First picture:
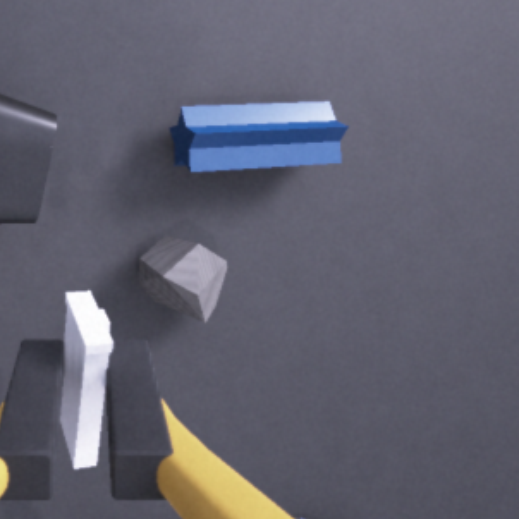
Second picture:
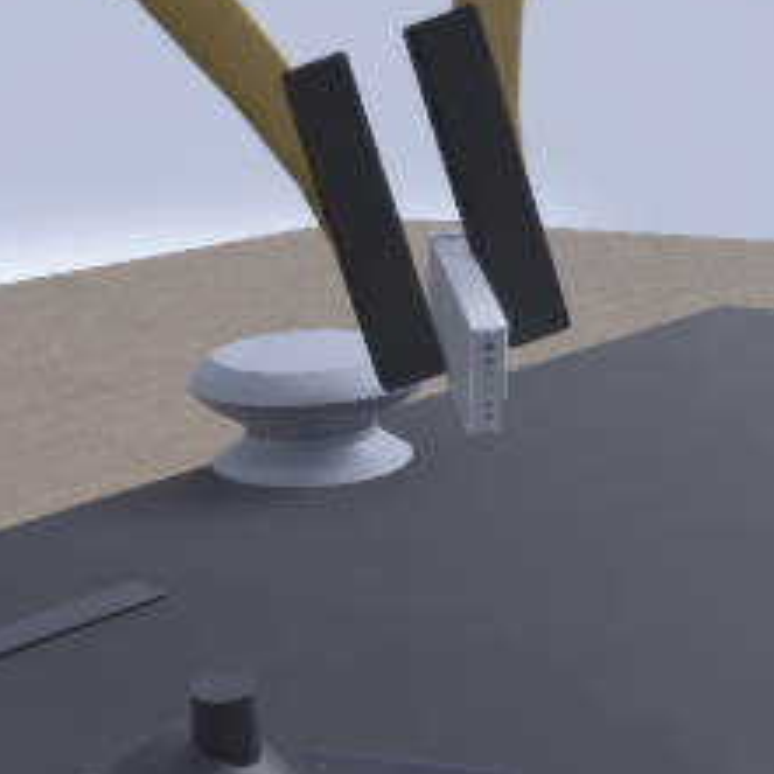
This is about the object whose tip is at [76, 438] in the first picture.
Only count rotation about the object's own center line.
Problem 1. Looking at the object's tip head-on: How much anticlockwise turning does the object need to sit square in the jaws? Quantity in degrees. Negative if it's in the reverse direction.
+15
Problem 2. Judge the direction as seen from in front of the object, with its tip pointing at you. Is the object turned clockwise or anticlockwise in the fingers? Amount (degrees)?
15 deg clockwise
